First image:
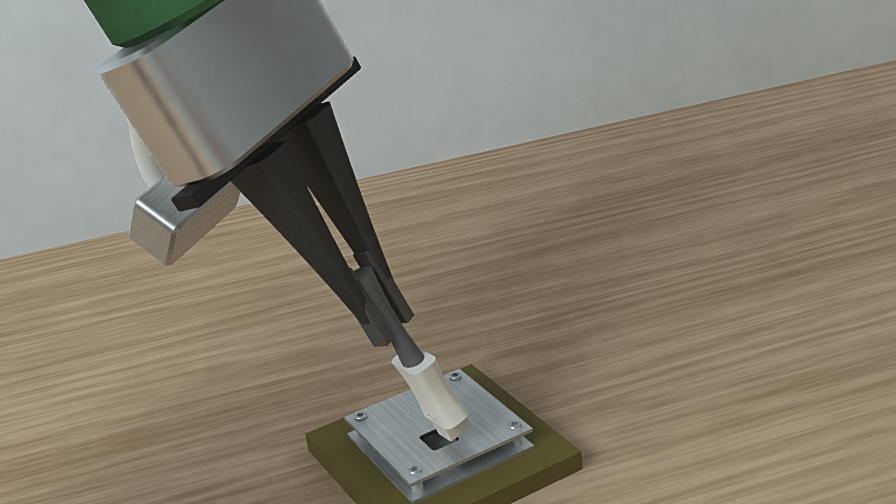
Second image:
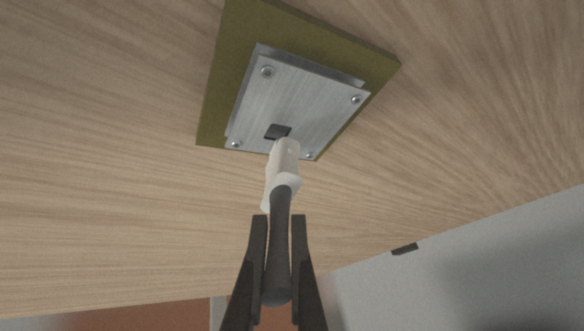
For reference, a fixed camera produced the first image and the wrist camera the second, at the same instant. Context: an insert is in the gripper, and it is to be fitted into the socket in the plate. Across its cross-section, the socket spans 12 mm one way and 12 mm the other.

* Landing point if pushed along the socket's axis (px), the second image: (281, 141)
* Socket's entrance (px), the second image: (277, 133)

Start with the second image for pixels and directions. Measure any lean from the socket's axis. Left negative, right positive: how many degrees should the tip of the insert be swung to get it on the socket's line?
-7.4°

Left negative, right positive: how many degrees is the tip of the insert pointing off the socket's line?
7.4°
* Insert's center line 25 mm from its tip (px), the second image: (281, 176)

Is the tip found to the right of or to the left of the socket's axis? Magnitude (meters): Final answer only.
0.0010 m right

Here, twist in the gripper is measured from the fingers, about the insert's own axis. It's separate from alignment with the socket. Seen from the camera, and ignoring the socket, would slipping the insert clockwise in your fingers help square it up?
No

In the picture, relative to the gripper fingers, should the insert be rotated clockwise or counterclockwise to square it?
It should be rotated counterclockwise.

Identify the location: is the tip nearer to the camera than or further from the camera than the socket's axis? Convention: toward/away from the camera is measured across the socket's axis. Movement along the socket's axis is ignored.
Further
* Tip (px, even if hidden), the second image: (282, 149)
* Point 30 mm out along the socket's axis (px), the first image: (431, 379)
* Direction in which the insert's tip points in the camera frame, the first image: [0.46, 0.81, 0.36]
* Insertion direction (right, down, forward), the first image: [0.10, 0.88, 0.46]
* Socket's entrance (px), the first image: (439, 438)
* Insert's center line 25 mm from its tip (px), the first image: (428, 384)
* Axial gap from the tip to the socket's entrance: 0.0056 m

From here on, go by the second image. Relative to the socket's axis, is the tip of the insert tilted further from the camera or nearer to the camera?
Further

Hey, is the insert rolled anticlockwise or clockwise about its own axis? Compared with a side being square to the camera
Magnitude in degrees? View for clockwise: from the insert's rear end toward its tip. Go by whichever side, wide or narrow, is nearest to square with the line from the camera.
21.0° clockwise
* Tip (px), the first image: (455, 430)
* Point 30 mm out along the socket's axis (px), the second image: (286, 178)
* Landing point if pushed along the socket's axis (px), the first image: (457, 440)

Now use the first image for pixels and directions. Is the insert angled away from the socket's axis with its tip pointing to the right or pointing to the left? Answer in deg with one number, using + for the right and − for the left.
21.3
